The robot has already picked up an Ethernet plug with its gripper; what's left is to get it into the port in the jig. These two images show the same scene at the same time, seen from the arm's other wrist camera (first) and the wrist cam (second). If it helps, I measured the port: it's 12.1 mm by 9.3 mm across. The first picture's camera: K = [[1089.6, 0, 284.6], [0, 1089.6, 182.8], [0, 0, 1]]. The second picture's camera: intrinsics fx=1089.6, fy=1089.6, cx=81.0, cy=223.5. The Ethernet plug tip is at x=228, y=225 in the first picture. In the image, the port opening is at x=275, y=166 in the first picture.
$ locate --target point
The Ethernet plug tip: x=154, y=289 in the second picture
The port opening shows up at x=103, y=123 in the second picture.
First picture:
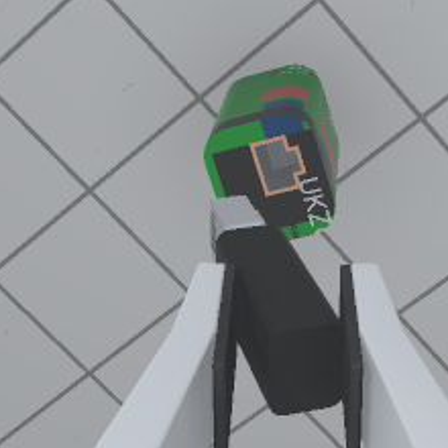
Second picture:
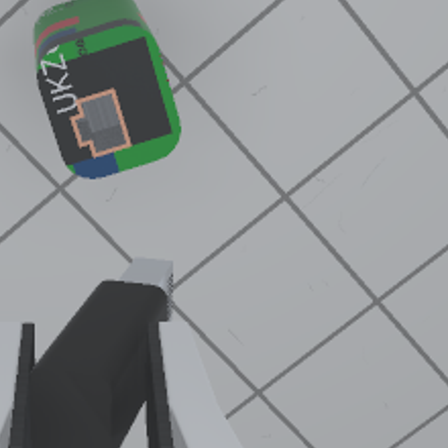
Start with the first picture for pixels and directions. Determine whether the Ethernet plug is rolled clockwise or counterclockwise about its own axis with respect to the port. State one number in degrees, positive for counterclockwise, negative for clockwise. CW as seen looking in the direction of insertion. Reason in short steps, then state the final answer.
Across its tip, its midline runs from x=204, y=228 to x=251, y=222
Matched to the port, that would run from x=205, y=234 to x=250, y=216
So it's rolled about 17° clockwise
Answer: -17
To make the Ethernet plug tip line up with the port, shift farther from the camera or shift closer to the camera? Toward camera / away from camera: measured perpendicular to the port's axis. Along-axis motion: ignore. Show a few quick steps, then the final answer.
The first picture: tip at x=228, y=225, port at x=275, y=166
The second picture: tip at x=154, y=289, port at x=103, y=123
Let g be the gap along the axis, d the offset away from the first picture's camera, and s the offset to the right in the first picture
s ≈ -6.6 mm
In the first picture it looks 12.4 mm out along the axis: 0.37 g + 0.93 d + 0.03 s = 12.4
In the second picture it looks 29.9 mm out along the axis: 0.3 g - 0.85 d - 0.44 s = 29.9
Solving: g = 60.3 mm, d = -10.5 mm
Answer: Farther
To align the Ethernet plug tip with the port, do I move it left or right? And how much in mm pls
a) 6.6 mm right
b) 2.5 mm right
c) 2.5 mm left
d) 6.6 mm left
a
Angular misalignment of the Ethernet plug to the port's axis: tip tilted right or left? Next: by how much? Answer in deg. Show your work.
Tip at x=228, y=225
30 mm back along its center line: x=273, y=308
If it were straight, that would be at x=205, y=302
The difference has a component of 67.2 px right
At about 6.3 px/mm, that's 67.2 / 6.3 = 10.7 mm
Its tail end leans asin(10.7 / 30) = 21° that way, so its tip points left
Answer: 21 degrees left
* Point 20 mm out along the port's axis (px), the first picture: x=268, y=198
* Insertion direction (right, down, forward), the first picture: [0.07, -0.37, 0.93]
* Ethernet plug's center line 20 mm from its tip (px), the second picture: x=123, y=336
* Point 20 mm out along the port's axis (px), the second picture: x=111, y=151
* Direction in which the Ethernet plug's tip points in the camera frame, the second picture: [0.30, -0.31, 0.90]
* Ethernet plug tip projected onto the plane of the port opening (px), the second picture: x=121, y=173
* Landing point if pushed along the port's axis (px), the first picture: x=258, y=119
